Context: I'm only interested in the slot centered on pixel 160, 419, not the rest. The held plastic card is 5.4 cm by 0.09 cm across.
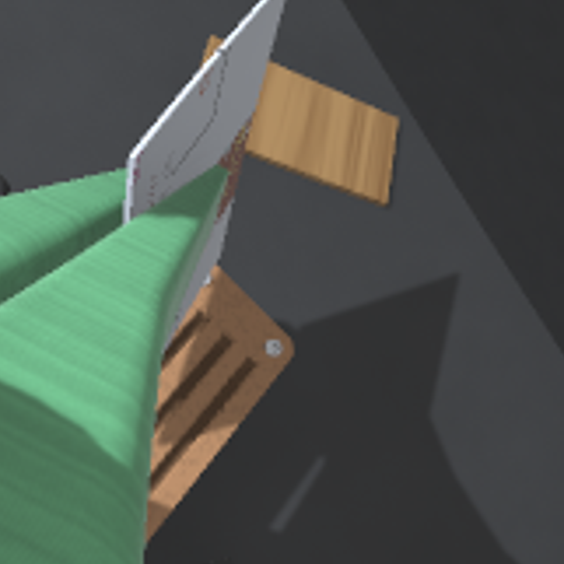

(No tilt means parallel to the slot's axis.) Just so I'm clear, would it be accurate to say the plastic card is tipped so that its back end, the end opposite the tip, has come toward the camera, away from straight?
Yes
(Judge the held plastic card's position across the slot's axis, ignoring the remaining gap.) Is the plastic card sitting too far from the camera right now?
Yes
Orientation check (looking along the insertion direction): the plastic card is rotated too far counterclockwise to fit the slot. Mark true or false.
True
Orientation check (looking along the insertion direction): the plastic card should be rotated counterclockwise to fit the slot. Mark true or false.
False
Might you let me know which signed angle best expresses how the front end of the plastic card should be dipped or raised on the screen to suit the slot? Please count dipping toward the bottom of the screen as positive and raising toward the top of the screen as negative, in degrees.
-23°
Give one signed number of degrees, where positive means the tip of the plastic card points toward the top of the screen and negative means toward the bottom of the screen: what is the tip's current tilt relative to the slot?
-23
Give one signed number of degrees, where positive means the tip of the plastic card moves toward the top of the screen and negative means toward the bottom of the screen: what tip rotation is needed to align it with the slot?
23
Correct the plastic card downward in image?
Yes
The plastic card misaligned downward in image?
No
